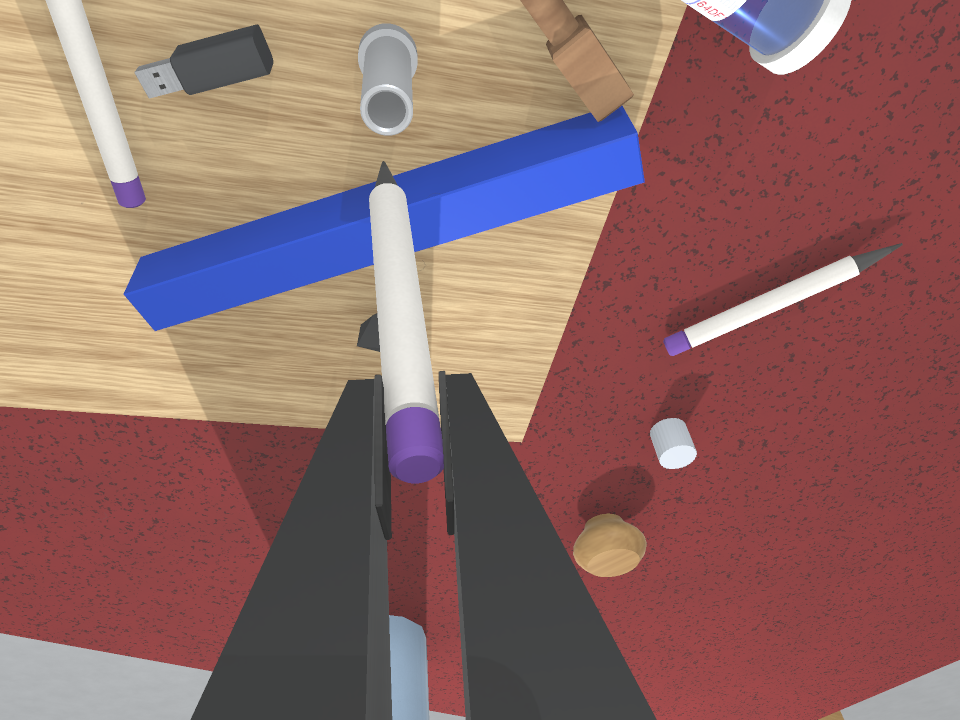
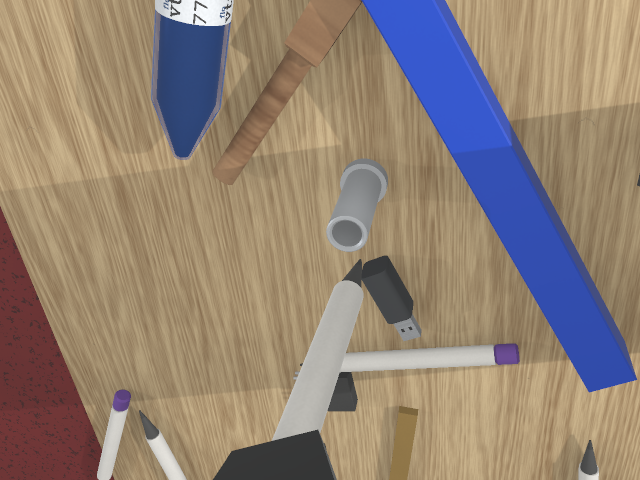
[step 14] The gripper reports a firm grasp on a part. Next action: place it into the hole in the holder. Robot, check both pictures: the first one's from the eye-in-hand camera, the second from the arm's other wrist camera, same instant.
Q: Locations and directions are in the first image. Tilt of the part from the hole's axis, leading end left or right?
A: left
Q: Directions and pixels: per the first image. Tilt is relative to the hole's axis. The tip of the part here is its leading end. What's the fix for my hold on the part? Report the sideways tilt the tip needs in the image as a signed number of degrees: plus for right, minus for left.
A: 4°
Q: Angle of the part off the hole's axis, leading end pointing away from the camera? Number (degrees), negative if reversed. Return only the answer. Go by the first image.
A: 1
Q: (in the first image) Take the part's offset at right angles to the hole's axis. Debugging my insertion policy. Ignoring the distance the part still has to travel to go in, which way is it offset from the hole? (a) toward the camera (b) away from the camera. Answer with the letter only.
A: b
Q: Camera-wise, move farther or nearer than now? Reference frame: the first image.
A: Nearer
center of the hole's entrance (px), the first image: [386, 111]
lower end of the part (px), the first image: [383, 162]
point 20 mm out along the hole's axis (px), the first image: [385, 146]
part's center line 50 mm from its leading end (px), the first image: [396, 278]
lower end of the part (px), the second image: [360, 260]
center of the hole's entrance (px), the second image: [346, 234]
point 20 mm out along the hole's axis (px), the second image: [335, 268]
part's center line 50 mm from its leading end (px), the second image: [321, 366]
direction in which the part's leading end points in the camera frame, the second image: [0.24, -0.47, 0.85]
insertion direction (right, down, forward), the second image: [0.21, -0.52, 0.83]
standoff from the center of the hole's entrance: 15.1 mm
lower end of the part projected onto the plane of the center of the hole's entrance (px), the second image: [367, 234]
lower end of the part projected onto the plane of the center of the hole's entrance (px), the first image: [384, 136]
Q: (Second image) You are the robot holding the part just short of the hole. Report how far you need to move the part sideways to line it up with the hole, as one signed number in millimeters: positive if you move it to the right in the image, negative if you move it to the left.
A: -6.5 mm
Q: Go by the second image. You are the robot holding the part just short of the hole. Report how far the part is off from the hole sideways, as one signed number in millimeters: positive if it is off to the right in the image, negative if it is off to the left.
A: +6.5 mm
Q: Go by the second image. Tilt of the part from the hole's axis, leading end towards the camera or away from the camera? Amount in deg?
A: away, 3°
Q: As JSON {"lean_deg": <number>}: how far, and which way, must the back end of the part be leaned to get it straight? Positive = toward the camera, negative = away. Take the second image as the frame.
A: {"lean_deg": -3}
